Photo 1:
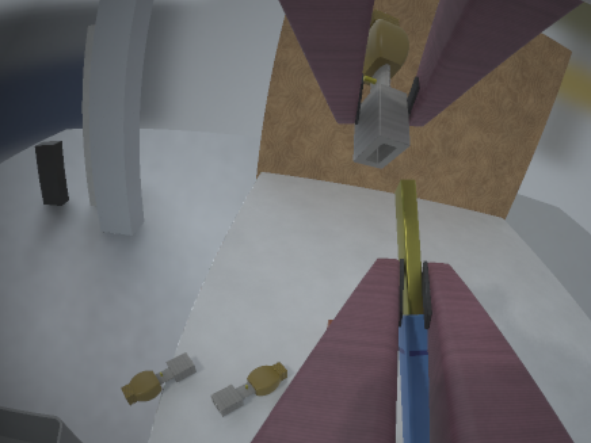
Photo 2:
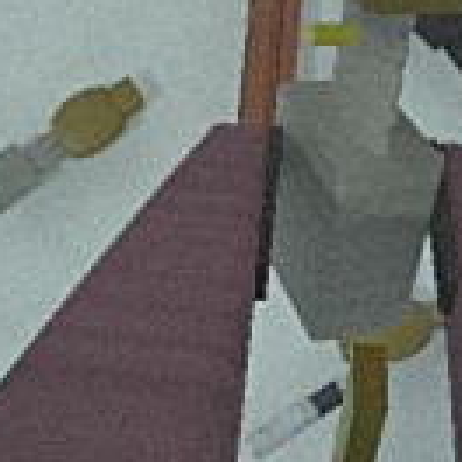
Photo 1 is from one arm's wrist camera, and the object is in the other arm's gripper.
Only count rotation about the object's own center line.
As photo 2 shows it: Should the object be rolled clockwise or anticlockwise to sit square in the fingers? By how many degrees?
Clockwise, 22.4 degrees
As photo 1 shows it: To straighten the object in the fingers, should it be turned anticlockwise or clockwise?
Anticlockwise
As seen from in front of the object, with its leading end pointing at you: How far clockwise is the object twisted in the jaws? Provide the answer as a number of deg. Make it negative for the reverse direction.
+22.4
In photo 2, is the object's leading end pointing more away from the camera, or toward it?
Away
